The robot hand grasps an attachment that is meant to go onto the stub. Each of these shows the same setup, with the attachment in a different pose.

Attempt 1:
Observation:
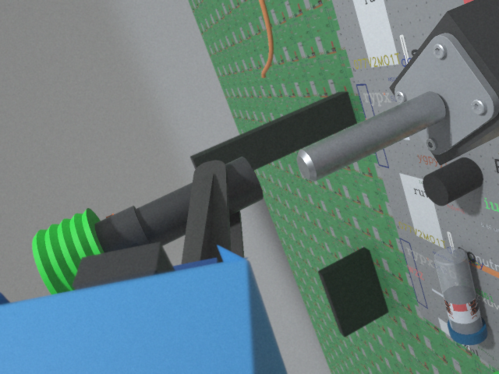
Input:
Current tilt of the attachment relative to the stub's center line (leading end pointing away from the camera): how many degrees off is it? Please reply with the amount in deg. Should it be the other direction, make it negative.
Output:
-1
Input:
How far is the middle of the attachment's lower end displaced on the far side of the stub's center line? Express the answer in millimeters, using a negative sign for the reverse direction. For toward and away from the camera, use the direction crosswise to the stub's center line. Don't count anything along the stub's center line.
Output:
1
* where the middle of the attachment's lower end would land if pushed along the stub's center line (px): x=297, y=157
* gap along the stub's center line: 18 mm

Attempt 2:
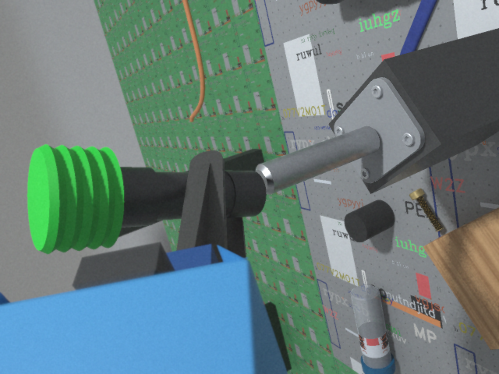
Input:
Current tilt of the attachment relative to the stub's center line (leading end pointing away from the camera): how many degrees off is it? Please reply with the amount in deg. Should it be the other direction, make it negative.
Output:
14
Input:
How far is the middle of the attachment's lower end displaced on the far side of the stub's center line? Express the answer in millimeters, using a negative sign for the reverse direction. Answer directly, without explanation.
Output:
-5
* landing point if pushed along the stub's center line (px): x=270, y=186
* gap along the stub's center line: 8 mm

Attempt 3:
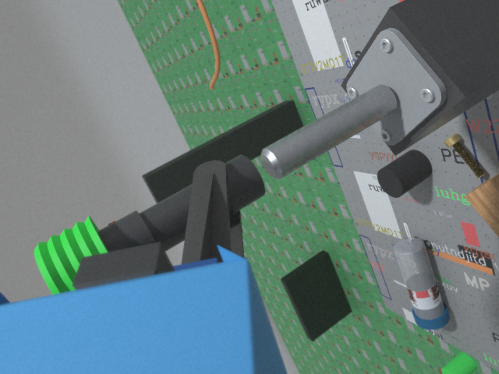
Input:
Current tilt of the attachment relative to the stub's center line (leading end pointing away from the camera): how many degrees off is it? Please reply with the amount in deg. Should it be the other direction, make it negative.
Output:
0
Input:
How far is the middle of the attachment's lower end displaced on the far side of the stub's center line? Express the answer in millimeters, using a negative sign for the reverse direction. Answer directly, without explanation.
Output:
0
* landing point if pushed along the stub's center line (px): x=268, y=166
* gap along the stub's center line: 7 mm

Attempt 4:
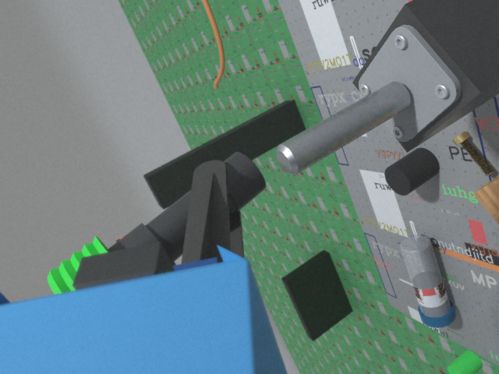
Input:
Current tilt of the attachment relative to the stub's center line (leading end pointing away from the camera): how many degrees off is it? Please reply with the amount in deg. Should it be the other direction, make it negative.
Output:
1
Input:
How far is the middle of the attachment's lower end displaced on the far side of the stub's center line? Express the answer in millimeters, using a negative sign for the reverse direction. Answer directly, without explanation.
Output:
1
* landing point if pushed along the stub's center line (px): x=278, y=154
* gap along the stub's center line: 12 mm

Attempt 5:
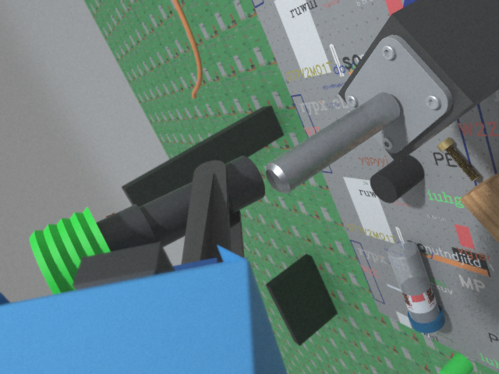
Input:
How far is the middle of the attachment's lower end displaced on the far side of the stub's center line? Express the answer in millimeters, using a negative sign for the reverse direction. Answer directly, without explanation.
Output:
6
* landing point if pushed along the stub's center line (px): x=260, y=171
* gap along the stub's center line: 4 mm

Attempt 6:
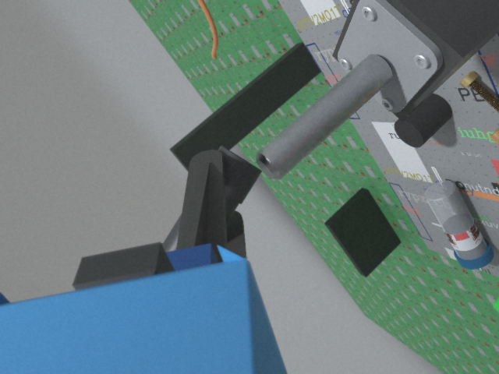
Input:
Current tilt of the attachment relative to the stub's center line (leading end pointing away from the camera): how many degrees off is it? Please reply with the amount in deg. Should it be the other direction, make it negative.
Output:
-12
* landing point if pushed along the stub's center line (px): x=249, y=151
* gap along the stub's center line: 4 mm

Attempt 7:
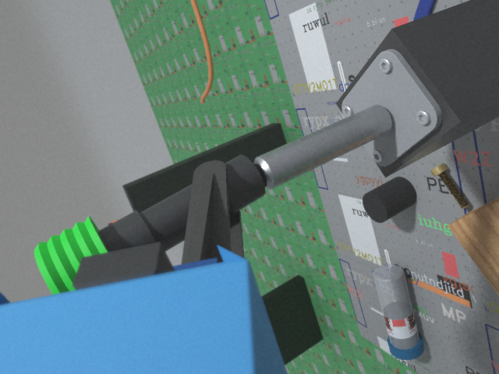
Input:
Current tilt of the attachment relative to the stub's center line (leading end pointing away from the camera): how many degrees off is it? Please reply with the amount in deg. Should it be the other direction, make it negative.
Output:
-3
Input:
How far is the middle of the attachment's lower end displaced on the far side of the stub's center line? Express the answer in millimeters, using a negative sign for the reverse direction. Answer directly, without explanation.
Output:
2
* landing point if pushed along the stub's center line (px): x=256, y=173
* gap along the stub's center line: 2 mm

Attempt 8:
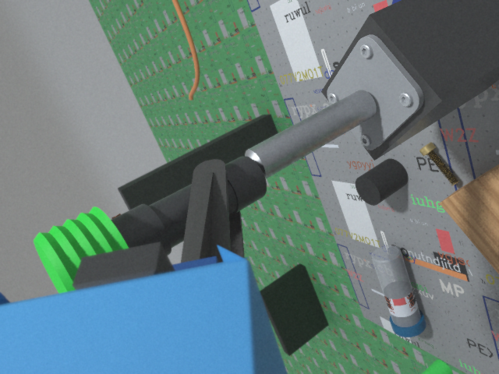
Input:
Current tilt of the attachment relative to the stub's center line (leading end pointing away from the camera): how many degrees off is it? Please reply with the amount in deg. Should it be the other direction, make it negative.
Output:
10
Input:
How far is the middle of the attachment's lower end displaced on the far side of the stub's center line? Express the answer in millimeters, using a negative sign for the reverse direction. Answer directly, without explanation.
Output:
1
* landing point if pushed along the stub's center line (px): x=255, y=175
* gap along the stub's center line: 2 mm
